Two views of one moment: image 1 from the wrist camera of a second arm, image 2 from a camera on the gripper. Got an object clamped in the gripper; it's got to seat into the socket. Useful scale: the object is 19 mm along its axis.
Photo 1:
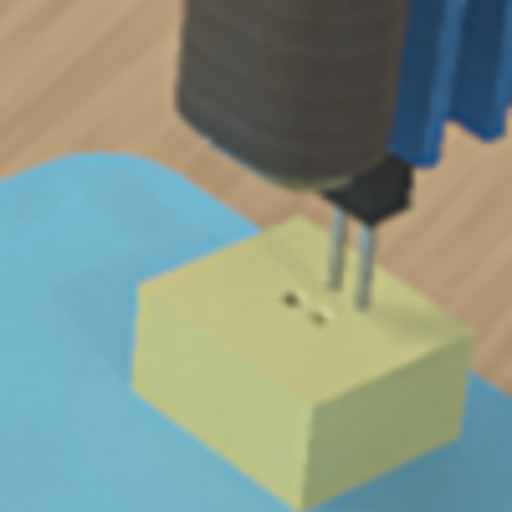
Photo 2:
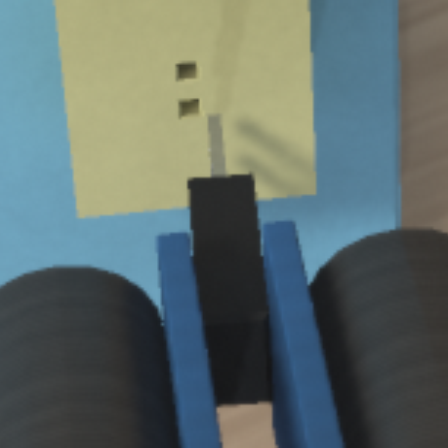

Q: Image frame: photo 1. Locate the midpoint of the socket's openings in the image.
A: (306, 307)

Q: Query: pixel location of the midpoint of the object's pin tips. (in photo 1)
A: (347, 298)

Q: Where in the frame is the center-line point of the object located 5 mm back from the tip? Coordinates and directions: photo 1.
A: (353, 233)

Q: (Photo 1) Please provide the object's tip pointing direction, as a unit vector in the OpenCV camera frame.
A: [0.01, 0.74, 0.68]

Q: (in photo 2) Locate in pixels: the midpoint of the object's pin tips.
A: (215, 137)

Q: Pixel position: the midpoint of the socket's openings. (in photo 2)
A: (189, 90)

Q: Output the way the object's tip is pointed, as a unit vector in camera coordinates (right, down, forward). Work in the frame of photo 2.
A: [-0.08, -0.54, 0.84]

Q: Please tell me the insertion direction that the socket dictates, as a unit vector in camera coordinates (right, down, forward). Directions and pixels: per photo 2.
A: [-0.11, -0.54, 0.84]

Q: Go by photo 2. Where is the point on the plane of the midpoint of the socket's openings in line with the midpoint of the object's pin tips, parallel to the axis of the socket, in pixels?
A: (212, 122)

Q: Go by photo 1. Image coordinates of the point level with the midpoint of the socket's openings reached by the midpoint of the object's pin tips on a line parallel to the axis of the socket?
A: (345, 318)

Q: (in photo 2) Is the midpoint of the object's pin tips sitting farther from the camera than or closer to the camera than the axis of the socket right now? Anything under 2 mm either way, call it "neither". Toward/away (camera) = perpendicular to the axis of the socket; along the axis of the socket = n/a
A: Farther

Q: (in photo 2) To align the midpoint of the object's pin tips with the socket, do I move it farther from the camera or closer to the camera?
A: Closer

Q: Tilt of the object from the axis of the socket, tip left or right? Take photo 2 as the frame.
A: Right

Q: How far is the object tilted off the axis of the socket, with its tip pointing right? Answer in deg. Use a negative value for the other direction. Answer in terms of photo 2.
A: +2

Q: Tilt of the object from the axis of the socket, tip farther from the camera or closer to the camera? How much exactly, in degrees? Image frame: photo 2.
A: 0°
